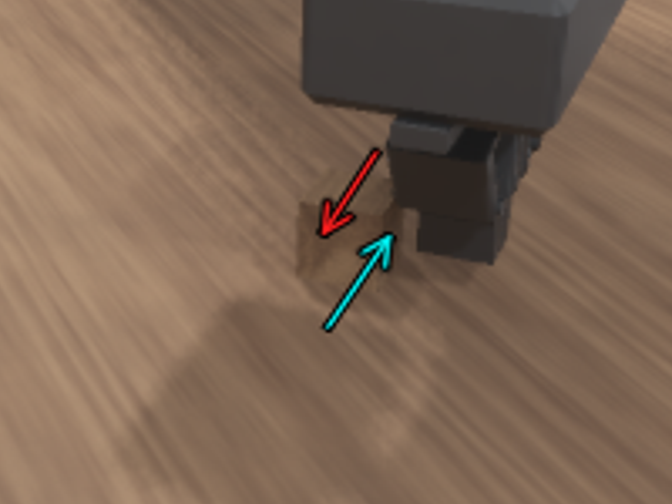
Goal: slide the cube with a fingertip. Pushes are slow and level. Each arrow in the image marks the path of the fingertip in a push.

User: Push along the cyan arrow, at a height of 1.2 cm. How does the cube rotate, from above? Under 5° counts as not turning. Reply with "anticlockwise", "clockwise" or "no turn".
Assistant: anticlockwise
